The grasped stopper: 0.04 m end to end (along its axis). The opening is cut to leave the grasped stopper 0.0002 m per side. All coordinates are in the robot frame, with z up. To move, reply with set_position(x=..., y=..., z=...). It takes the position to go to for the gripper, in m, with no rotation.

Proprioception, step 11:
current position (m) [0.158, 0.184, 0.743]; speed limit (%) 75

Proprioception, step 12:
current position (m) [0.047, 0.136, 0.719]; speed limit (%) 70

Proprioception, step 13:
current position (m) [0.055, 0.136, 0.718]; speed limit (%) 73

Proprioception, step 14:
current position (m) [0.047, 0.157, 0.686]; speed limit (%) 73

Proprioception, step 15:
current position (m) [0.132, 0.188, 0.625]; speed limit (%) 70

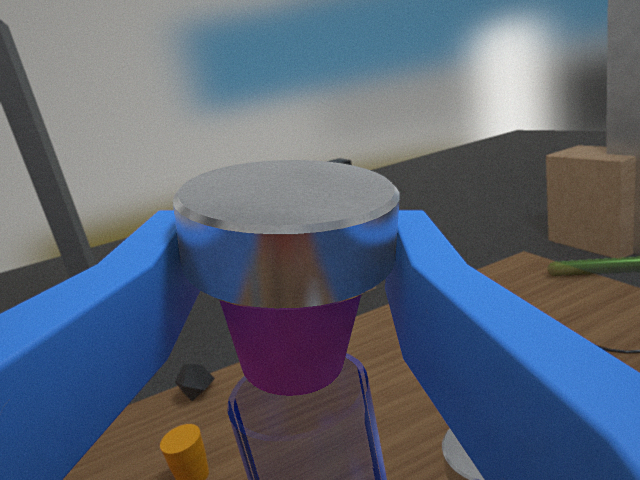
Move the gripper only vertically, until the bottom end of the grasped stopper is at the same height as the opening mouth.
set_position(x=0.132, y=0.188, z=0.616)
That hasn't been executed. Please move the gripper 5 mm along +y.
set_position(x=0.132, y=0.193, z=0.625)
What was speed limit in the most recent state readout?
70%
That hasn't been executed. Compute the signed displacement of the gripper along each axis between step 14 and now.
[0.085, 0.031, -0.061]
